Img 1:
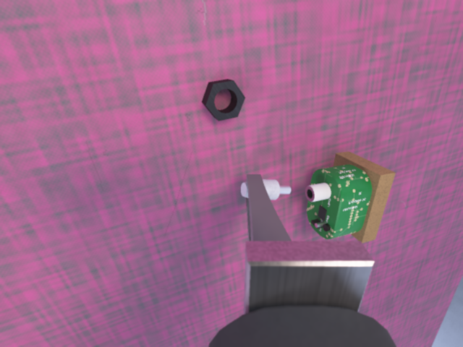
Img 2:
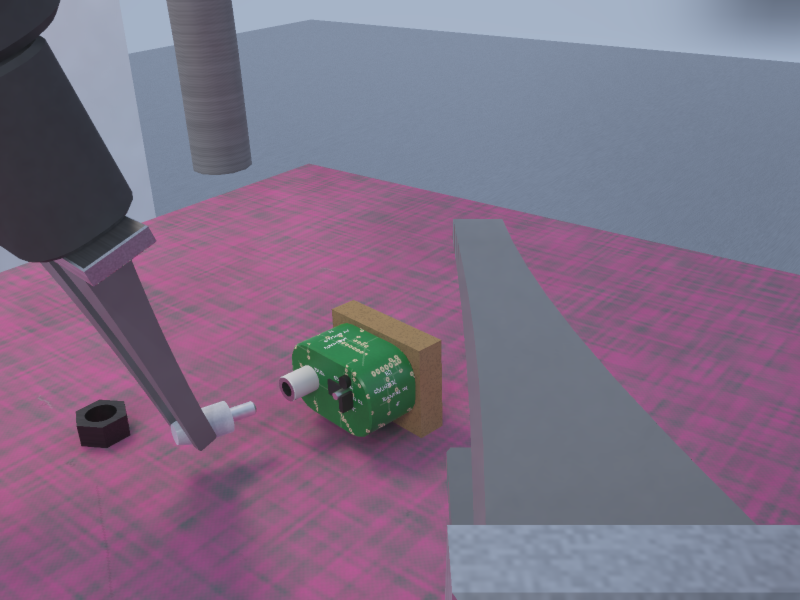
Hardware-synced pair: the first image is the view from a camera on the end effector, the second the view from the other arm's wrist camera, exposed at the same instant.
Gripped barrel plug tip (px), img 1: (289, 189)
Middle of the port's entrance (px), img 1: (309, 193)
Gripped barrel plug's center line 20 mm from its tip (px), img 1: (261, 189)
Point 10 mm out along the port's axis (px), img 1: (296, 196)
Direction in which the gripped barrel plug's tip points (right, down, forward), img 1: [0.92, 0.03, 0.38]
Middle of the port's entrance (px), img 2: (286, 389)
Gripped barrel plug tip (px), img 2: (254, 407)
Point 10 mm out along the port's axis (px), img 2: (265, 399)
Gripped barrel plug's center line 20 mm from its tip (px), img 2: (205, 424)
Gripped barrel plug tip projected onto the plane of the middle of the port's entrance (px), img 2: (282, 393)
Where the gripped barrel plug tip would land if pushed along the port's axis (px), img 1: (307, 186)
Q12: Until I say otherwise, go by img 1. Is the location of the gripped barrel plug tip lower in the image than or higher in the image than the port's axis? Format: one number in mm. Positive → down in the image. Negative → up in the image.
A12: -4.9
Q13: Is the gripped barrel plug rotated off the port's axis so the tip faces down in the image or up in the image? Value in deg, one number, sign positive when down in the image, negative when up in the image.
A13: 9
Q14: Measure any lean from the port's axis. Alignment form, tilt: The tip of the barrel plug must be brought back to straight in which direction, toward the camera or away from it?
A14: The tip must be brought back 6° toward the camera.
